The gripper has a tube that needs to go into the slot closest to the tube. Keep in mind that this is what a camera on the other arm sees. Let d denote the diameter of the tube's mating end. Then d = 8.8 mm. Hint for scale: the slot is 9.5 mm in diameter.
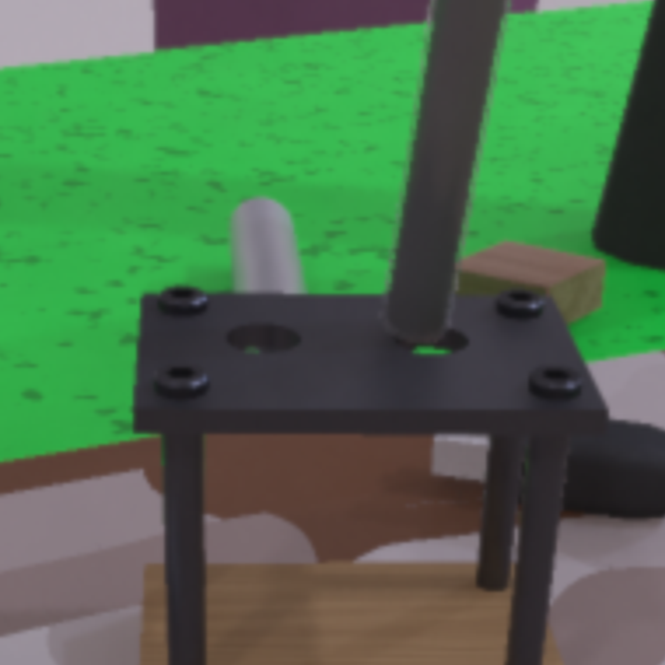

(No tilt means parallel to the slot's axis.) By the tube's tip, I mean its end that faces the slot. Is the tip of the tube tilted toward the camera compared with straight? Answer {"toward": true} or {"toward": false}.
{"toward": false}
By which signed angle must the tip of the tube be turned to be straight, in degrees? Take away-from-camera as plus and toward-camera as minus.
-7°
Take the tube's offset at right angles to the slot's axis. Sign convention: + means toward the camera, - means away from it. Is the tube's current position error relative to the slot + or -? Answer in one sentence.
The error is -.
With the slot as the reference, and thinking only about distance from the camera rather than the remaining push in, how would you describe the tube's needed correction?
Closer to the camera
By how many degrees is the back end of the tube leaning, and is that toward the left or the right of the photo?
6°, toward the right.
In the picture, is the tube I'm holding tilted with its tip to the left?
Yes
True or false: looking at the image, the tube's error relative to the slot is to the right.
False
